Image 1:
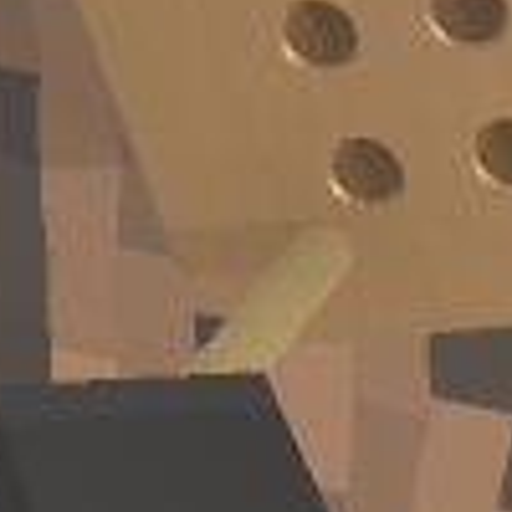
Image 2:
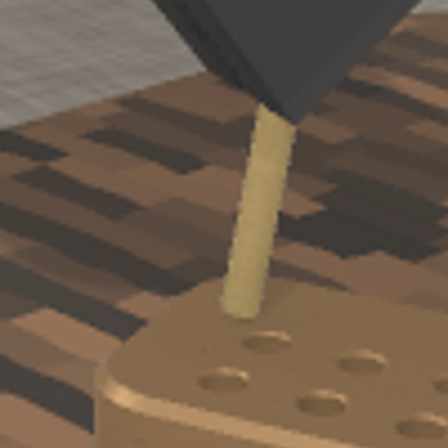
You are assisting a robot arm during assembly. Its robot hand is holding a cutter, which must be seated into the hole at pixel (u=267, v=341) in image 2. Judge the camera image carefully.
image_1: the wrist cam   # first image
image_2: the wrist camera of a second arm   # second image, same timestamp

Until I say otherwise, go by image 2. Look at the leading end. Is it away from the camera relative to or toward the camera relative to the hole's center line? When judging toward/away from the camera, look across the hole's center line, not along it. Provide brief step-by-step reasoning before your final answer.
Image 2: leading end at (238, 314), hole at (267, 341)
Image 1: leading end at (328, 246), hole at (364, 173)
Let g be the gap along the axis, d the offset away from image 2's camera, and s the offset to the right in image 2
s ≈ -3.3 mm
In image 2 it looks 2.9 mm out along the axis: 0.91 g + 0.42 d = 2.9
In image 1 it looks -0.1 mm across the axis (right is positive): -0.49 d - 0.87 s = -0.1
Solving: g = 0.4 mm, d = 6.1 mm
Answer: away
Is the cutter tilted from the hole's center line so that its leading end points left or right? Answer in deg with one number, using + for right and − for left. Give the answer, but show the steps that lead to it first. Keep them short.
Leading end at (238, 314)
20 mm back along its center line: (273, 139)
If it were straight, that would be at (246, 140)
The difference has a component of 26.3 px right
At about 9.36 px/mm, that's 26.3 / 9.36 = 2.8 mm
Its tail end leans asin(2.8 / 20) = 8° that way, so its leading end points left
Answer: -8
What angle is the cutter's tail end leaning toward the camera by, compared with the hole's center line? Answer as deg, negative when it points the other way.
-5
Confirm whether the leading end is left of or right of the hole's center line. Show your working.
Leading end at (238, 314), hole at (267, 341)
Gap along the axis ≈ 0.4 mm
Pushed straight in, it lands at (238, 317)
Its miss has a component of 29.7 px left
Scale that way ≈ 9.06 px/mm
Offset = 29.7 / 9.06 = 3.3 mm
Answer: left
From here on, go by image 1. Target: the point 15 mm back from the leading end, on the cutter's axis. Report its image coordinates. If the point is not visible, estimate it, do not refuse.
(233, 361)
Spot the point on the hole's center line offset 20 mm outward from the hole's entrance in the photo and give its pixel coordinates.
(279, 353)
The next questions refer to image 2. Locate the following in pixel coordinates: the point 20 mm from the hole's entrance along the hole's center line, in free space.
(276, 165)
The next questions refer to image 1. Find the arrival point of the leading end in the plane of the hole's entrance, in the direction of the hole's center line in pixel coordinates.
(330, 243)
